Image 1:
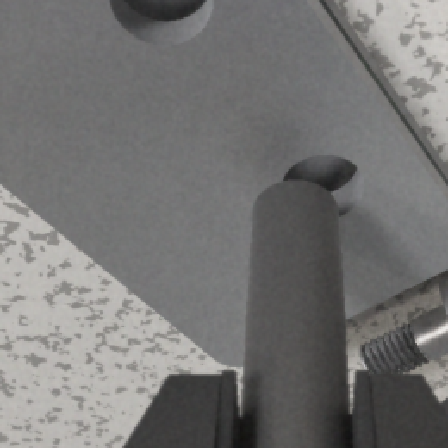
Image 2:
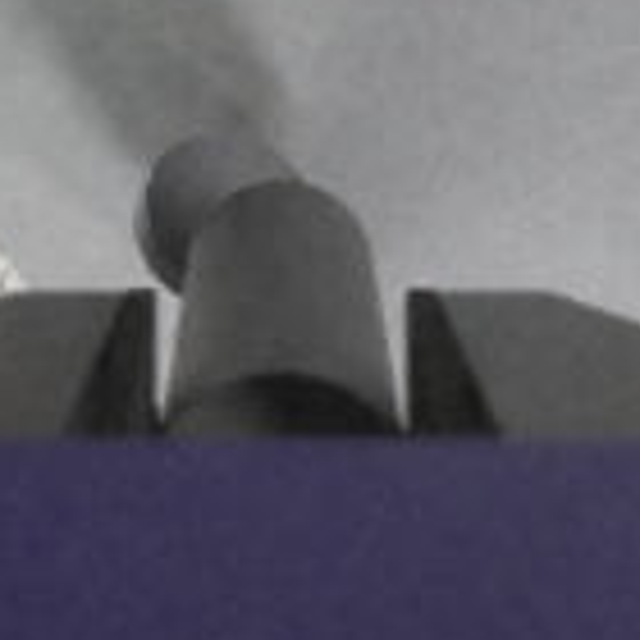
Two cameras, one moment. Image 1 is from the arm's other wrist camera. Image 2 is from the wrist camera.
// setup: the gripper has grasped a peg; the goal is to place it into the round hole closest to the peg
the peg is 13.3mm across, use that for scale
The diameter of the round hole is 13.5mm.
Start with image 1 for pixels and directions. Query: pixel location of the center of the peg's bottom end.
(295, 214)

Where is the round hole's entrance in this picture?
(322, 189)

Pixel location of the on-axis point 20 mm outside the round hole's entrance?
(335, 275)

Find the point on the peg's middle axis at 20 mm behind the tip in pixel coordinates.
(295, 310)

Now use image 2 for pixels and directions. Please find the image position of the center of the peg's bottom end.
(281, 271)

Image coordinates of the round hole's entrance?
(223, 222)

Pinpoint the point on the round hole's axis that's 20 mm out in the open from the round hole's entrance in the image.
(193, 288)

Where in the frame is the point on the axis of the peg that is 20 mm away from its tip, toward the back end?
(281, 349)

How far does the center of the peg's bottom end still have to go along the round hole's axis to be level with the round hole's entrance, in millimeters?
8 mm

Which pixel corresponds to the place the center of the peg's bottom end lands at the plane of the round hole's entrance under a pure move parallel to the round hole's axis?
(289, 246)

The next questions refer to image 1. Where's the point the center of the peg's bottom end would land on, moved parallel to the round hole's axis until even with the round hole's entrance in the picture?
(291, 182)

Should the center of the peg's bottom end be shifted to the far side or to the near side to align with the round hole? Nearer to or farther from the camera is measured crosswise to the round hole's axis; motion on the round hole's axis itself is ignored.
far side

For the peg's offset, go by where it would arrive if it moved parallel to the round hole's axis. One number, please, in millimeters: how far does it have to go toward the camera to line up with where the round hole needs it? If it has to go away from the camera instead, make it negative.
-2 mm

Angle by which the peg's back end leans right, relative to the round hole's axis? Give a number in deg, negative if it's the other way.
-4.2

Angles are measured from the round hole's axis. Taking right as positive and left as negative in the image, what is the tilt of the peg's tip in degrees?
4.2°
